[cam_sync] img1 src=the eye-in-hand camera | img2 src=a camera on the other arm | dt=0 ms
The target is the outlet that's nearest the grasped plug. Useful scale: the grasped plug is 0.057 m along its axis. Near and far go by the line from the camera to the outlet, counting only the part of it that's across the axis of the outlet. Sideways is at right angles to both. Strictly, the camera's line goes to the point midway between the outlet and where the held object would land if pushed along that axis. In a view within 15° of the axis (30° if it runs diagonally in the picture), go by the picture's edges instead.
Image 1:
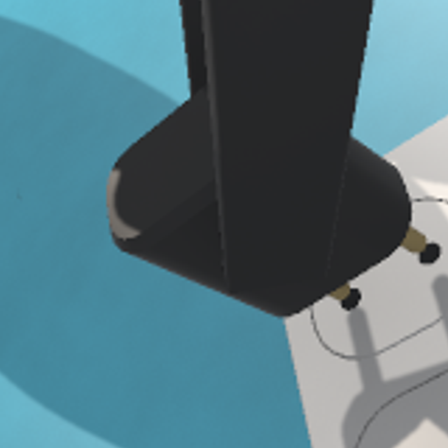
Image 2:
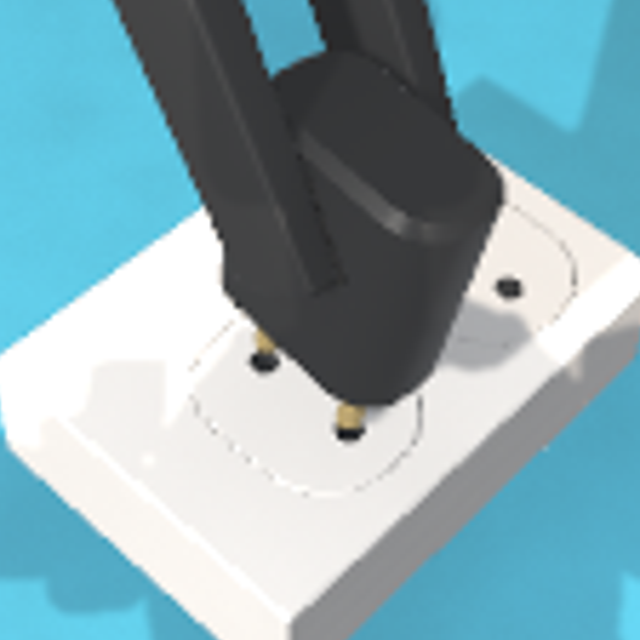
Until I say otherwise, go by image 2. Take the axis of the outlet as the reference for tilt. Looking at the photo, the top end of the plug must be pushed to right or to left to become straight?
left

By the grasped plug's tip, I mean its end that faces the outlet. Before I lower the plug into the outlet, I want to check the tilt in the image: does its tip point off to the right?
No
